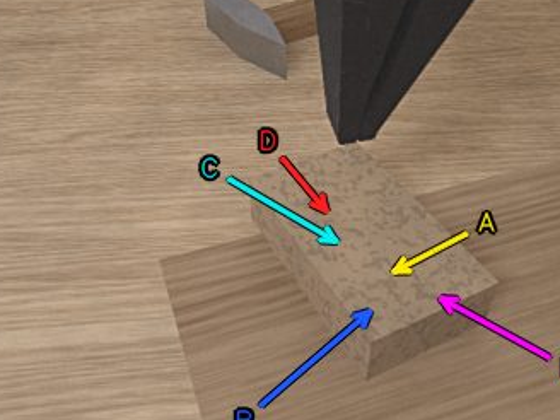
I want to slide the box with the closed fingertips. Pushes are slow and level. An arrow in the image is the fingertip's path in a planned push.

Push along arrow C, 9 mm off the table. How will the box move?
It slides along with almost no turn.
